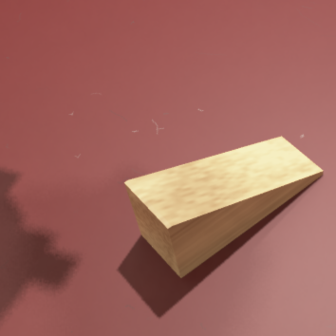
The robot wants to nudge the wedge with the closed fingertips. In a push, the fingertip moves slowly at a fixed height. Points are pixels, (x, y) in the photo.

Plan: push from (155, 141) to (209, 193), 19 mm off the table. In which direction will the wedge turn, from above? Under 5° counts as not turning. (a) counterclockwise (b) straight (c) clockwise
b
